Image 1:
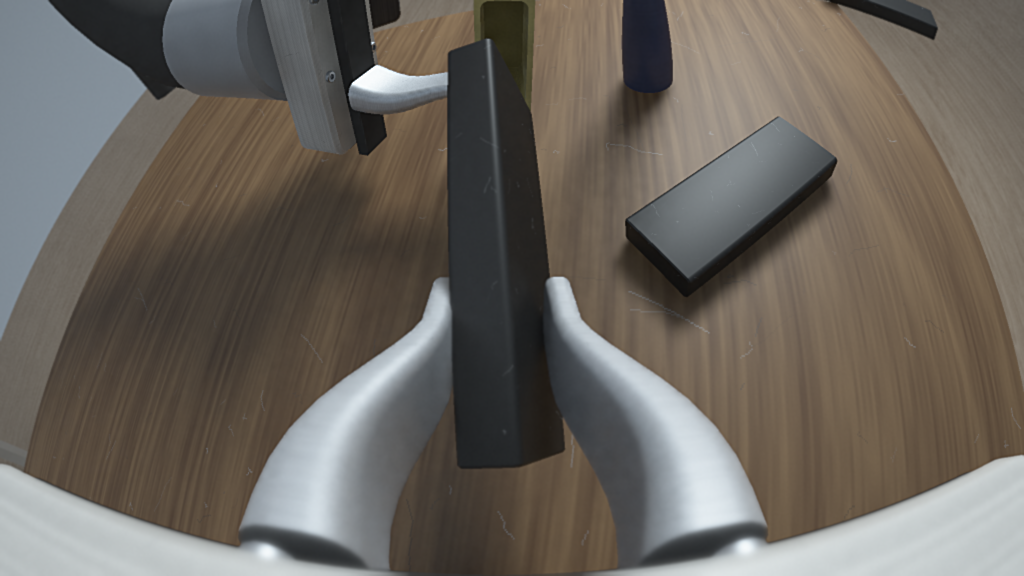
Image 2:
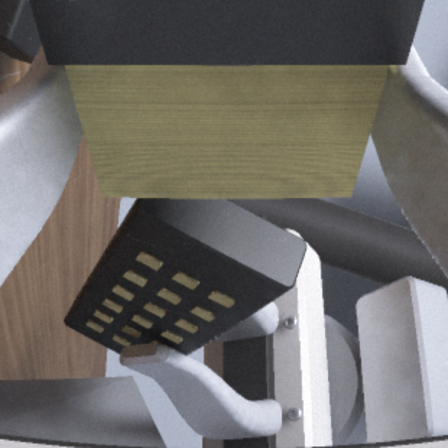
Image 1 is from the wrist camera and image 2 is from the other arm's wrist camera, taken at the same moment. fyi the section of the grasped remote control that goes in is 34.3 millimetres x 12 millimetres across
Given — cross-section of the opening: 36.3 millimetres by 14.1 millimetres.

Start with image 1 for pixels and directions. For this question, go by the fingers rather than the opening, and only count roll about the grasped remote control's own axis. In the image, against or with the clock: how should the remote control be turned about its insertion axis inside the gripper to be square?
with the clock
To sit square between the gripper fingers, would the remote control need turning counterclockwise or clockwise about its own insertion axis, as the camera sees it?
Clockwise
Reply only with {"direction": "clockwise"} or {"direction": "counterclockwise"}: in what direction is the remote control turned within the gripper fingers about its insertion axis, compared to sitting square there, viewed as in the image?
{"direction": "counterclockwise"}
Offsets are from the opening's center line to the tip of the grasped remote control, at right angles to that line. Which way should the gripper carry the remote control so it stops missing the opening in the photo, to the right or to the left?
It should carry it to the right.
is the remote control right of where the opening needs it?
no
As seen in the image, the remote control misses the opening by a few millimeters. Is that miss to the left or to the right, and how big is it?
To the left, 3.0 mm
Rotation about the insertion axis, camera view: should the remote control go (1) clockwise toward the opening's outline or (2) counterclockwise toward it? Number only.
1
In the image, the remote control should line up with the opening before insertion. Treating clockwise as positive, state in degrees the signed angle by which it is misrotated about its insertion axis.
-21°
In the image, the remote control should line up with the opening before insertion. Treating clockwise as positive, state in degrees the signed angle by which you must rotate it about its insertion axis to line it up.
+21°
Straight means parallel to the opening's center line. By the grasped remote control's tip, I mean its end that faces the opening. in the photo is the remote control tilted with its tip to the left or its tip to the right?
left
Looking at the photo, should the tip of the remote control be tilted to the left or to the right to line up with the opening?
To the right.
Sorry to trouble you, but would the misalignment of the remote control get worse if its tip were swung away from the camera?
No
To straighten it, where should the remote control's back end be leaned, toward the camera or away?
It should be leaned toward the camera.
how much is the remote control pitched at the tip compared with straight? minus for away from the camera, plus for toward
+21°
